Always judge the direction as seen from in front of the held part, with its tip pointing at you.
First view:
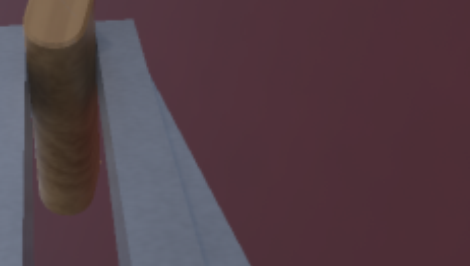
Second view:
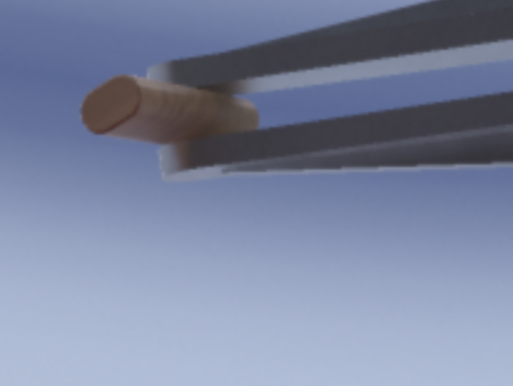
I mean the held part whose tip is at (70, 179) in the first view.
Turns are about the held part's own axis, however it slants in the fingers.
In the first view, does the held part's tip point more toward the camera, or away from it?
Away

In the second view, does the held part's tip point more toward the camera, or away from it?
Toward

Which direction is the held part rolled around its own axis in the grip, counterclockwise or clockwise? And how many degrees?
Counterclockwise, 16°
